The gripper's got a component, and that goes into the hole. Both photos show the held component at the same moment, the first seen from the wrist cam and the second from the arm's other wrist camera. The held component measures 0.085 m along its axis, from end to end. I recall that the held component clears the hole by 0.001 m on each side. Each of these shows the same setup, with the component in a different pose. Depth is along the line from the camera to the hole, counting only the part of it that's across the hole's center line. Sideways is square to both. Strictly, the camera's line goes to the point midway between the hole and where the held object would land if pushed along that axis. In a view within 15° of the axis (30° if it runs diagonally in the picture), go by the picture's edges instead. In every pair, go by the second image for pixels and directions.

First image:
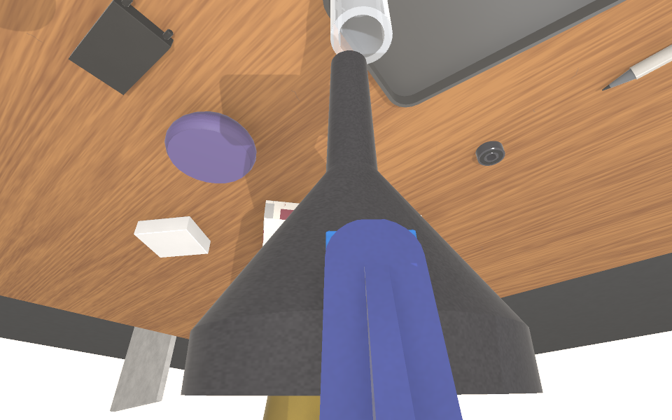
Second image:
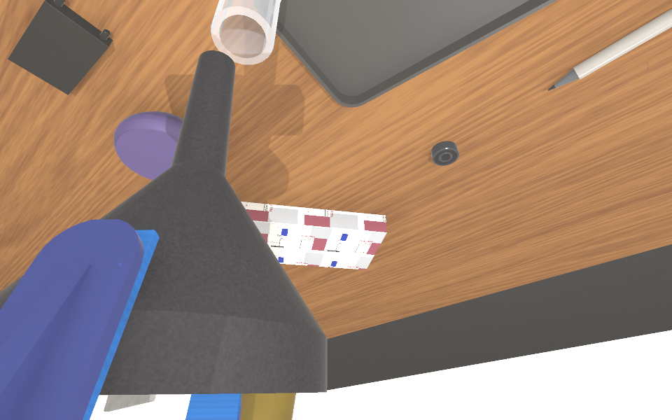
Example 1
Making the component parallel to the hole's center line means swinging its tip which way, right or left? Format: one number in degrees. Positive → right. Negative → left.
4
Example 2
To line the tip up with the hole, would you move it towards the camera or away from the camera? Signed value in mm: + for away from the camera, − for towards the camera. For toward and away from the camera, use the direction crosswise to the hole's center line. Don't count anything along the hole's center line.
0.3
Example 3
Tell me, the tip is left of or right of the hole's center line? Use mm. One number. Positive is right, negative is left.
-5.2
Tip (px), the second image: (217, 64)
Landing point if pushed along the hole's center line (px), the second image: (226, 30)

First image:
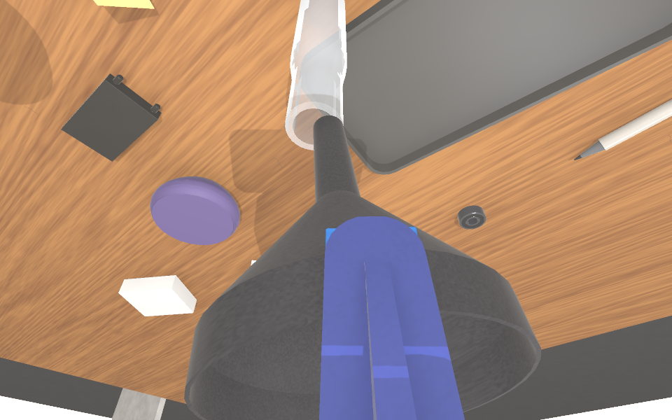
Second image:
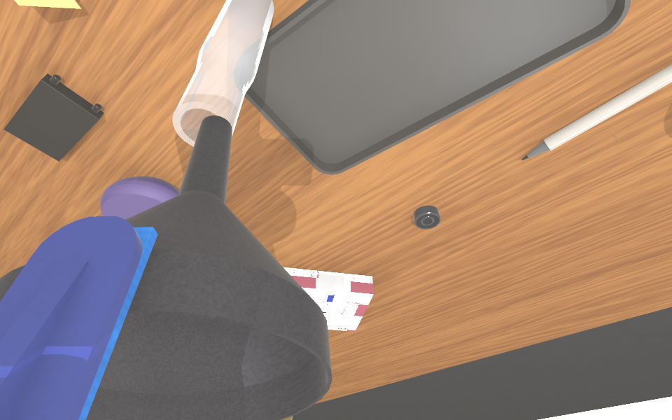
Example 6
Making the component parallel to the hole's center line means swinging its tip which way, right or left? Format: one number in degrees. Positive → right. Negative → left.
5
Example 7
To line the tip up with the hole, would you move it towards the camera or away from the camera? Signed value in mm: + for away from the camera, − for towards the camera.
2.4
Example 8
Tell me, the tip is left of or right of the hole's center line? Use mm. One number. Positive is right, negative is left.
4.2
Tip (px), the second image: (216, 128)
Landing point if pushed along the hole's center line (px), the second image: (216, 127)
